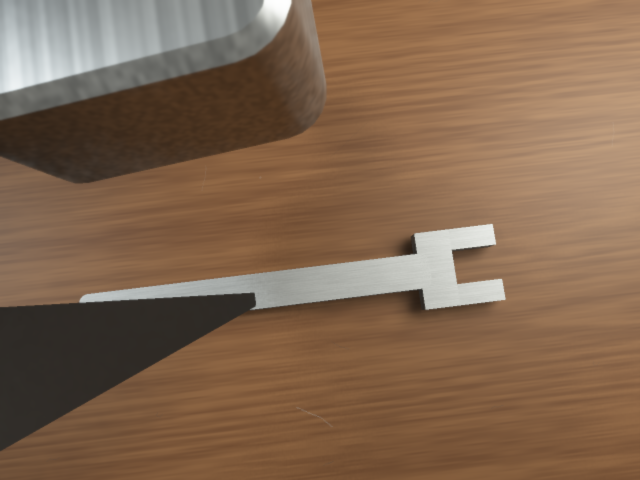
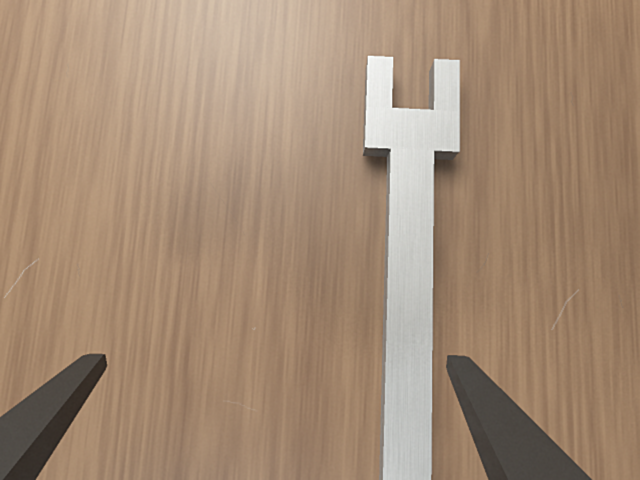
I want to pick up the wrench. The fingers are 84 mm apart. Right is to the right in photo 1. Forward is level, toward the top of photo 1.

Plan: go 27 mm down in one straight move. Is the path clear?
Yes.
